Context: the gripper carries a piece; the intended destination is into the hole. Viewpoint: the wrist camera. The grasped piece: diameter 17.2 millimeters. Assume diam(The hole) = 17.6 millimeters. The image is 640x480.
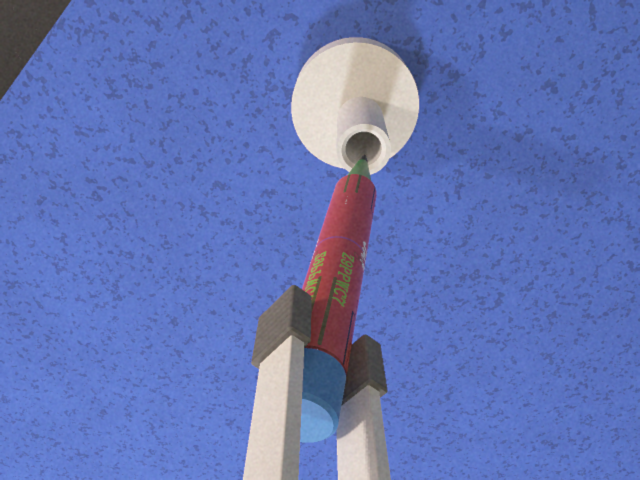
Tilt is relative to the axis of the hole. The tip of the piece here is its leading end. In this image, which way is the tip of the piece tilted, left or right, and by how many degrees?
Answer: Right, 8 degrees
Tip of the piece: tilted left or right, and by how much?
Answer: Right by 8°
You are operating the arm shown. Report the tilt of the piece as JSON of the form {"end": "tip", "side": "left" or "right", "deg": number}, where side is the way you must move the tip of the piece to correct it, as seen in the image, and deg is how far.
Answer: {"end": "tip", "side": "left", "deg": 8}
